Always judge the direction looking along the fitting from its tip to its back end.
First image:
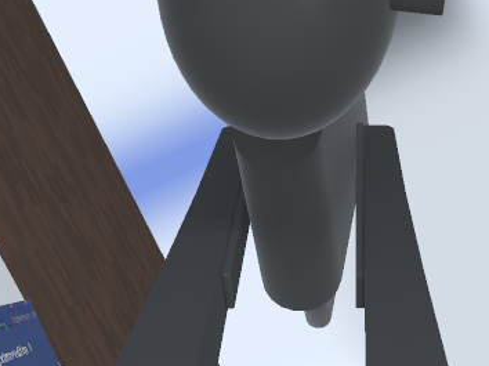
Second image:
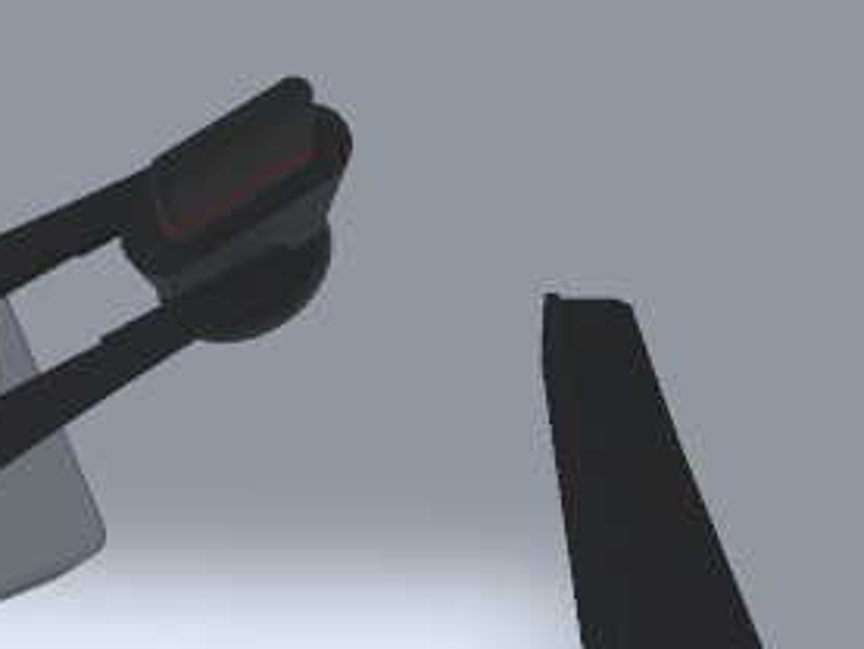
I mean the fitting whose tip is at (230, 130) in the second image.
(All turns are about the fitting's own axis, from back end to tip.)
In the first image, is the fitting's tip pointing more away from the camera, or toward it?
away

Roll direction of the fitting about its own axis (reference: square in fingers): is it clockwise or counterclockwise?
counterclockwise

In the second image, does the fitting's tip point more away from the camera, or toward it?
toward

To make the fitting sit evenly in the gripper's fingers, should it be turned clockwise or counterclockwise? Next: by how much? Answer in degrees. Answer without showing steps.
clockwise, 9.4 degrees
